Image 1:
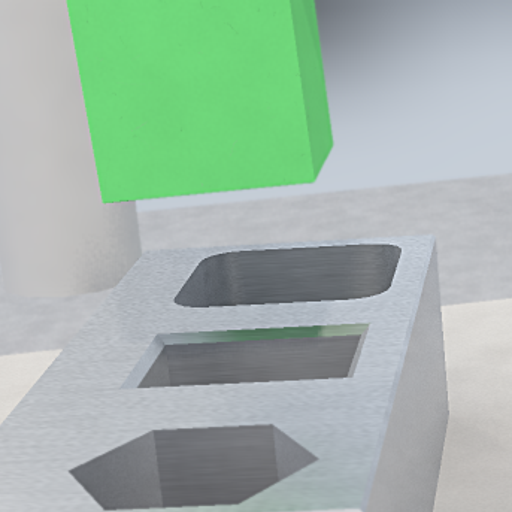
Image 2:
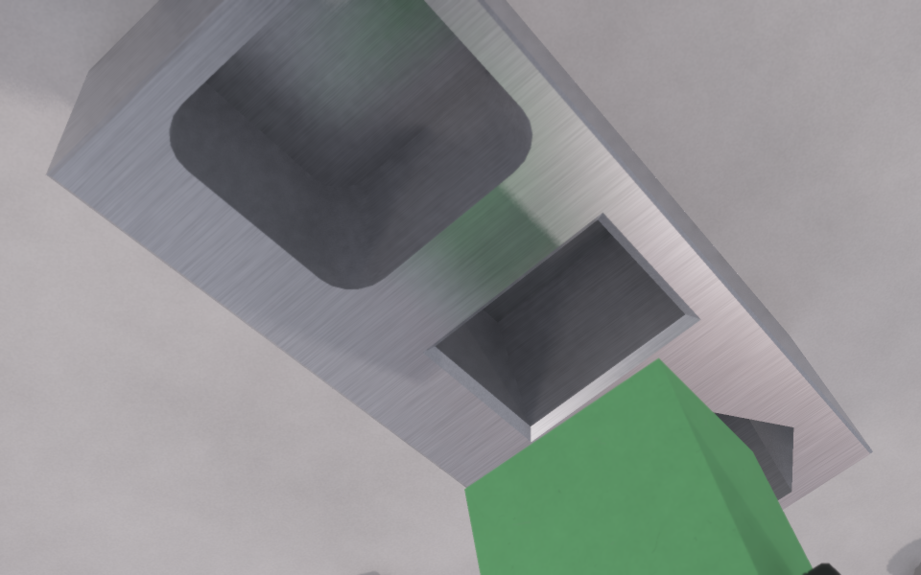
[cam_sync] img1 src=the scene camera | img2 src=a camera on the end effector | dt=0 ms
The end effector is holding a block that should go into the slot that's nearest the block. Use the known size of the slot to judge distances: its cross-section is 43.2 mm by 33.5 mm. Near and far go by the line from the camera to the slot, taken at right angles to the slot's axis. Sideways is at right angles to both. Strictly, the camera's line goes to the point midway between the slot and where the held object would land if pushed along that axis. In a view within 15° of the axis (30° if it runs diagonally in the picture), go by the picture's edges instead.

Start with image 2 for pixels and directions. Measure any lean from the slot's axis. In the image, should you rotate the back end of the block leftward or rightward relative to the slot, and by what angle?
Rightward, 2°

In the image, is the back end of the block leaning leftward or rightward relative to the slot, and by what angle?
Leftward, 2°

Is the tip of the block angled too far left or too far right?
Too far right

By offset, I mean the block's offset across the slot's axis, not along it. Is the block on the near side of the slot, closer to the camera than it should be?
No

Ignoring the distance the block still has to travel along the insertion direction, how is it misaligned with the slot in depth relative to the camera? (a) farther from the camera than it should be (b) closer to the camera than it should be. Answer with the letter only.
a

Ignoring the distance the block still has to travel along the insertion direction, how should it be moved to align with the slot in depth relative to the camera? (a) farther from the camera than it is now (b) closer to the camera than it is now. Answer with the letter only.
b

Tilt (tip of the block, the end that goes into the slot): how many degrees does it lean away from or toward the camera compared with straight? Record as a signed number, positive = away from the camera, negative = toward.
-2°

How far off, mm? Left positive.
1.3 mm

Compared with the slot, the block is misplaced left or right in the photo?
Left
